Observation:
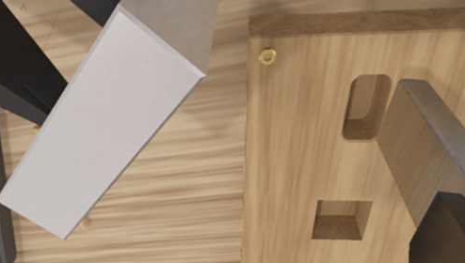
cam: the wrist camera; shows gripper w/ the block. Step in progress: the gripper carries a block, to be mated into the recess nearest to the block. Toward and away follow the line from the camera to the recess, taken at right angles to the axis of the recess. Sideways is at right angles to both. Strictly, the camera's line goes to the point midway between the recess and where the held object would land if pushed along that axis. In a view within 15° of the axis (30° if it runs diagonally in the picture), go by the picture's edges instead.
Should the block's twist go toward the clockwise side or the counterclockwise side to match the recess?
counterclockwise
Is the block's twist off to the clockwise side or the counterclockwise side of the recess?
clockwise
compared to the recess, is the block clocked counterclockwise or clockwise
clockwise
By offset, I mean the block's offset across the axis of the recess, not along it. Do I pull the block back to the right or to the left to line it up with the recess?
left
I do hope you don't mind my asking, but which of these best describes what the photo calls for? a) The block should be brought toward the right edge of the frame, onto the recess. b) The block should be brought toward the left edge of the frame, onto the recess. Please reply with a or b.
b
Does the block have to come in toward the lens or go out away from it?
out
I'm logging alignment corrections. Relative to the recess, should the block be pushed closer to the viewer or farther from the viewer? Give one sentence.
It should be pushed farther from the viewer.
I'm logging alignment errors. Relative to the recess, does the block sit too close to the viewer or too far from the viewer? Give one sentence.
It sits too close to the viewer.
